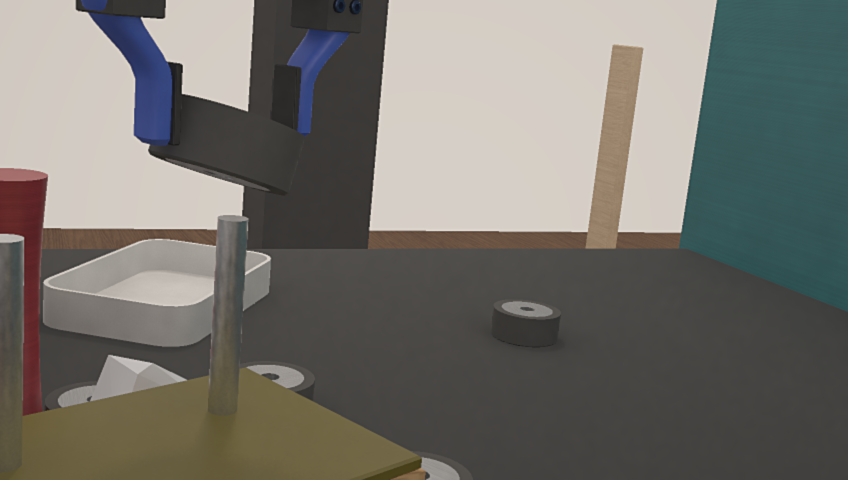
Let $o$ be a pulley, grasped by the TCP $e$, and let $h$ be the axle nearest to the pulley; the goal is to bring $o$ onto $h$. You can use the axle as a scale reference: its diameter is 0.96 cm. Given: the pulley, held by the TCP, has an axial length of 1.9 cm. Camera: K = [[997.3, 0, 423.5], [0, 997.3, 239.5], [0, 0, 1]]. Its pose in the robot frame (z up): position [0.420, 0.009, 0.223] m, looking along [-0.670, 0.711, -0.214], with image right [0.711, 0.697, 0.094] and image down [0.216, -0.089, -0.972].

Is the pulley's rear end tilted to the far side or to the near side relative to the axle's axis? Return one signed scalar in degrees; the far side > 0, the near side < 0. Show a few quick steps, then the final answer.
If it were straight, the pulley would be seen about 80° from end-on
It's seen about 93° from end-on
Its rear end leans 93 - 80 = 13° to the far side, so its lower end points to the near side
So: 13
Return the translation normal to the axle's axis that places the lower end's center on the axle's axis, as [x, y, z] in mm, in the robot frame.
[3.8, 3.6, 0.0]
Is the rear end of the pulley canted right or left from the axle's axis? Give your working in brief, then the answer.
Lower end at (218, 175)
10 mm back along its center line: (227, 144)
If it were straight, that would be at (220, 143)
The difference has a component of 7.7 px right
At about 3.29 px/mm, that's 7.7 / 3.29 = 2.3 mm
Its rear end leans asin(2.3 / 10) = 13° that way, so its lower end points left
So: Right
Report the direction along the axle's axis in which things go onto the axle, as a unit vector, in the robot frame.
[0.00, 0.00, -1.00]
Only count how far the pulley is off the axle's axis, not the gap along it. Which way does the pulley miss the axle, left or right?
left
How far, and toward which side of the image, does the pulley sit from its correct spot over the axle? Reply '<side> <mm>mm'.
left 5.1mm
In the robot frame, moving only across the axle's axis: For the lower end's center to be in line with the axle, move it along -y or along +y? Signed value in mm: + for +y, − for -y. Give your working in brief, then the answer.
Move right ≈ 5.1 mm, along [0.58, 0.82, 0.00]
Move to the far side ≈ -1.0 mm, along [-0.82, 0.58, 0.00]
y: 5.1 × 0.82 + -1.0 × 0.58 = 3.6 mm
So: 3.6
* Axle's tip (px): (232, 218)
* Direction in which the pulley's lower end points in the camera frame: [-0.28, 0.96, -0.05]
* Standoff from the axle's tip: 13.2 mm
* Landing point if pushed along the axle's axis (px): (216, 216)
